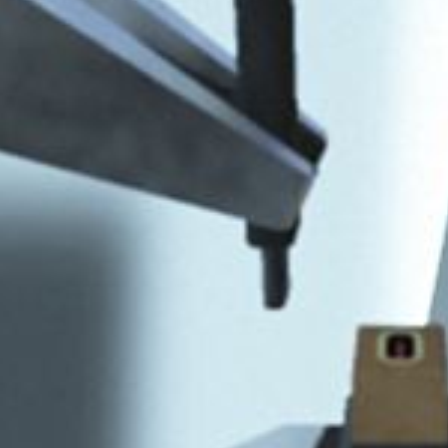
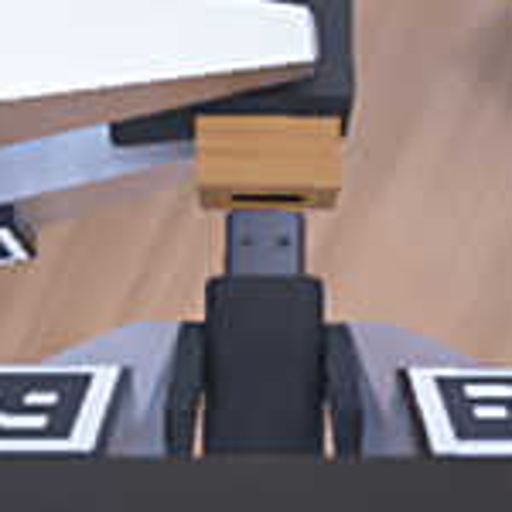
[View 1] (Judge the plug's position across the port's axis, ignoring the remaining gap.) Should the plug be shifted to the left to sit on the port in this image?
No

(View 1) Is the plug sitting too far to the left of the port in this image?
Yes
